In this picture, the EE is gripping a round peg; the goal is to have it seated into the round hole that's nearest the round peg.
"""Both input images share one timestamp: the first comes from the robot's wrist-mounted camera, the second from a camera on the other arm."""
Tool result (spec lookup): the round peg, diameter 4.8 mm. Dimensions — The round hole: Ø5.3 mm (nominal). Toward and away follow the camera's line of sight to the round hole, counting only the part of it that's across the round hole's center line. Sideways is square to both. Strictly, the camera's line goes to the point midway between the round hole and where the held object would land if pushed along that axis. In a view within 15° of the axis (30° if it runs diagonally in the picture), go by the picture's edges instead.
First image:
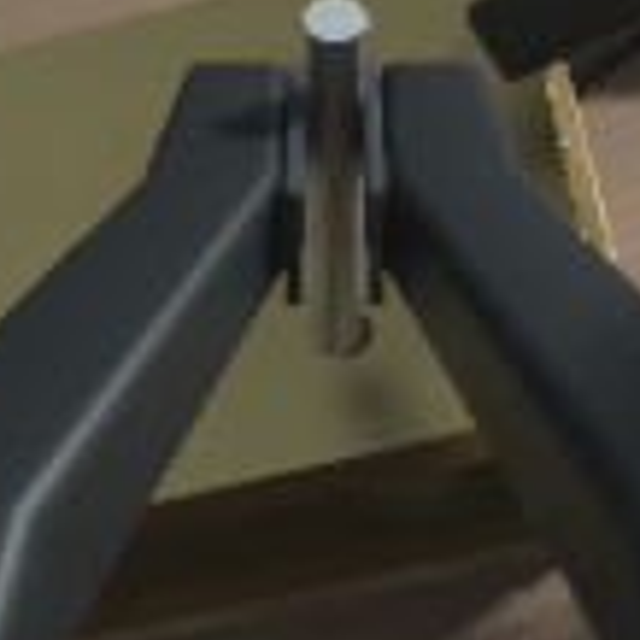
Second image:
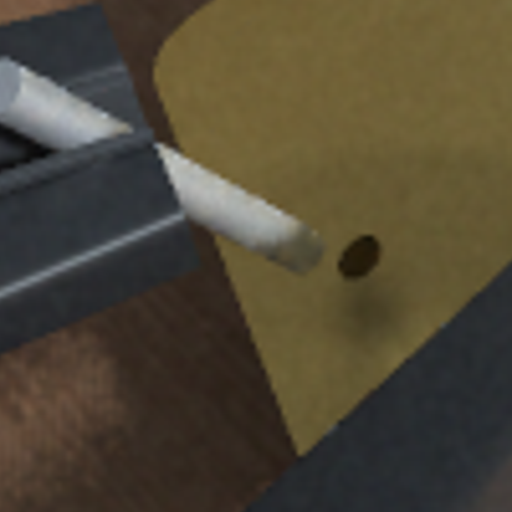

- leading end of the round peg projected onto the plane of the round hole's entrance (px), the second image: (332, 275)
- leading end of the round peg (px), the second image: (303, 251)
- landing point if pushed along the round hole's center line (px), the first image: (348, 364)
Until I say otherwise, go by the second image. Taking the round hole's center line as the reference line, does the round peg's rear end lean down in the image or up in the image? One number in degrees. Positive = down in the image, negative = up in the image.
7
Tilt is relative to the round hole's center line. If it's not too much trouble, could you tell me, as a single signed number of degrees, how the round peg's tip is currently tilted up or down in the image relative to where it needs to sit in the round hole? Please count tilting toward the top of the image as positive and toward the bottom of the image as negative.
+7°
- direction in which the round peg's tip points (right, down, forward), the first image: [0.00, 0.63, 0.78]
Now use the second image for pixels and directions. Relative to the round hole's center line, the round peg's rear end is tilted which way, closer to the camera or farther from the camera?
closer
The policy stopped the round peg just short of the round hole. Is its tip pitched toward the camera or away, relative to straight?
Its tip is pitched away from the camera.
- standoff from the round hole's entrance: 5 mm
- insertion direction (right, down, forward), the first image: [0.26, 0.63, 0.73]
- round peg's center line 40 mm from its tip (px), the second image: (42, 111)
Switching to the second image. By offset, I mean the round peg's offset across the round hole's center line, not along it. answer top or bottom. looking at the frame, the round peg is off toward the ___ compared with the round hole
bottom
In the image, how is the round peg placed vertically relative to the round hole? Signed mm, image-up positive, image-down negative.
-3 mm
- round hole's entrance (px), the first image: (347, 334)
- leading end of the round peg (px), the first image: (334, 335)
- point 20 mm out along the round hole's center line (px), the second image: (243, 153)
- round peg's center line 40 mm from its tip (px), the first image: (334, 63)
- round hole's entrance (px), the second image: (359, 257)
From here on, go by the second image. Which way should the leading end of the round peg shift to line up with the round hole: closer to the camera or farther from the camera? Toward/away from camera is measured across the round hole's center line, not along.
closer
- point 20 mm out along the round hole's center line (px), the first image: (291, 213)
